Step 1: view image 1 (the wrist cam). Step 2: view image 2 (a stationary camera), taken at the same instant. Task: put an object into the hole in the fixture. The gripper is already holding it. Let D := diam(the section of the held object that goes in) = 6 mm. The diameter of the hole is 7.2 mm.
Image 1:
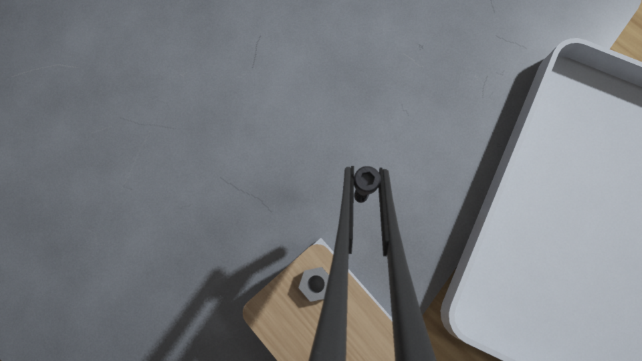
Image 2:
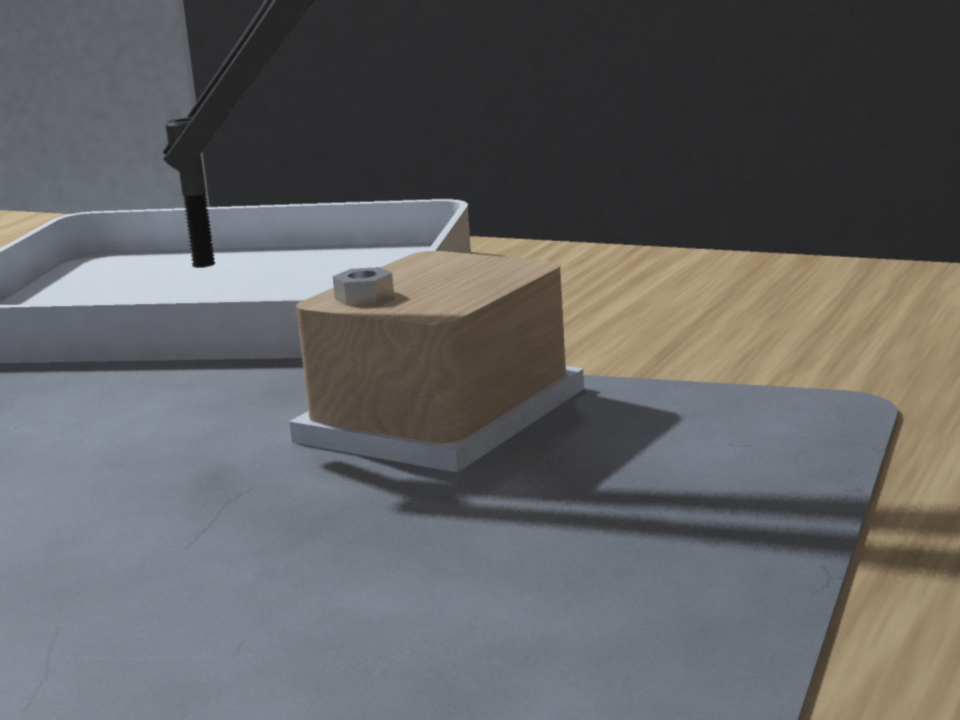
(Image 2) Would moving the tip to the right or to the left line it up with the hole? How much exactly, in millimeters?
Right, 38.3 mm
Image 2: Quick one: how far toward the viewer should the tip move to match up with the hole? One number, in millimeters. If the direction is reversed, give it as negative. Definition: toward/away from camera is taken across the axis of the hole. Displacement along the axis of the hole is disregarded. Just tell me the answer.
14.1
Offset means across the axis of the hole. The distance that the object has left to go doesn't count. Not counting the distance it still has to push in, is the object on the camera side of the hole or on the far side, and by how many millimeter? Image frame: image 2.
On the far side, 14.1 mm.
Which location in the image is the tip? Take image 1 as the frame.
(360, 196)
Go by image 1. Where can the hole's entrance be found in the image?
(316, 284)
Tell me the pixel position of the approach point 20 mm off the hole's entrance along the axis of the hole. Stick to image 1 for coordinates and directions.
(314, 285)
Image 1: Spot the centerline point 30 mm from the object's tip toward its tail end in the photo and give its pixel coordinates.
(366, 182)
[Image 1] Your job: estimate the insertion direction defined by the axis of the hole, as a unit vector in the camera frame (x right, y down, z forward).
[0.03, 0.19, 0.98]
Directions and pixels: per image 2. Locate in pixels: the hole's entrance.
(362, 274)
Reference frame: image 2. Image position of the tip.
(203, 265)
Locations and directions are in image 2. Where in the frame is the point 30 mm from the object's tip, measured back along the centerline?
(187, 146)
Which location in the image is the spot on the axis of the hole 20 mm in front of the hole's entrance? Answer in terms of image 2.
(354, 194)
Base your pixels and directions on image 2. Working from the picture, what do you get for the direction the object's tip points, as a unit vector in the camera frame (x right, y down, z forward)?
[0.07, 0.95, 0.31]
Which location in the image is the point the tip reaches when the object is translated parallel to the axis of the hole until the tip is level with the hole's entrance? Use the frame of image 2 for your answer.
(205, 276)
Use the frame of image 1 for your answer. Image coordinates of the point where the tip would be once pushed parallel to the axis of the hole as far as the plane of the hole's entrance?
(360, 197)
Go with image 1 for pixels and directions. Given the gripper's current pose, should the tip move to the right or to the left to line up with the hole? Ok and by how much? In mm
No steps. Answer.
Left, 18.9 mm
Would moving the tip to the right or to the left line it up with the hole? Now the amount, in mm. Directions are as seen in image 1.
Left, 18.9 mm
